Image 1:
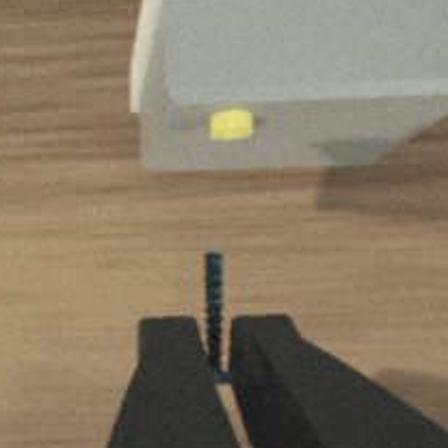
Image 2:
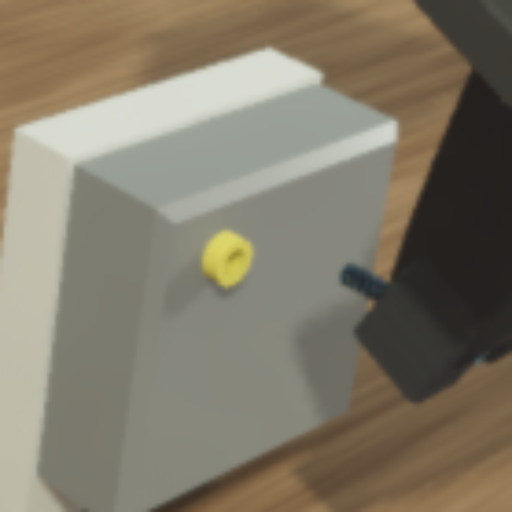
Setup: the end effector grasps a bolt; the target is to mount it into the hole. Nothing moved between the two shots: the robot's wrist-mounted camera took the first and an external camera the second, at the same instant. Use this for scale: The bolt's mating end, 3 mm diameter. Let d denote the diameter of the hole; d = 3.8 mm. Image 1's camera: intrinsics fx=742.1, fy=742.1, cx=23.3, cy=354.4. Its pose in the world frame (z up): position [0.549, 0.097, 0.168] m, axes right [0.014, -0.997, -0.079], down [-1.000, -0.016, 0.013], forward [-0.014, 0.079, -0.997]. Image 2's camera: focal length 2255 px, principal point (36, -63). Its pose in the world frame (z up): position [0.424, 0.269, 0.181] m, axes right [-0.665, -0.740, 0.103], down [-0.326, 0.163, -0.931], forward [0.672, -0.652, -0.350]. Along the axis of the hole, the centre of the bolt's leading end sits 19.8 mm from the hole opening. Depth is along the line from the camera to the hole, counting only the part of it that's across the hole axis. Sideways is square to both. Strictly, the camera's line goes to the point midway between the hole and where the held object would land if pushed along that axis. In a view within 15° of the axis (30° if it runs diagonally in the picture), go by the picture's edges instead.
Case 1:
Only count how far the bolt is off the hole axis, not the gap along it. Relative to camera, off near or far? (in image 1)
Near
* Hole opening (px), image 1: (231, 133)
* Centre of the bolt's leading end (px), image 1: (213, 252)
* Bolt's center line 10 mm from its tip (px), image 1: (214, 320)
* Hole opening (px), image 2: (235, 263)
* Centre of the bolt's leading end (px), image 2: (346, 273)
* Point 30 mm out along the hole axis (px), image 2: (427, 370)
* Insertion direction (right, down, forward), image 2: [-0.69, -0.32, 0.65]
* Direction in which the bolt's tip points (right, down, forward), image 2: [-0.68, -0.31, 0.66]
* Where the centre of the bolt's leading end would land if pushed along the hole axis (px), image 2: (220, 205)
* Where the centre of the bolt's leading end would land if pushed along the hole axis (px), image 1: (212, 116)
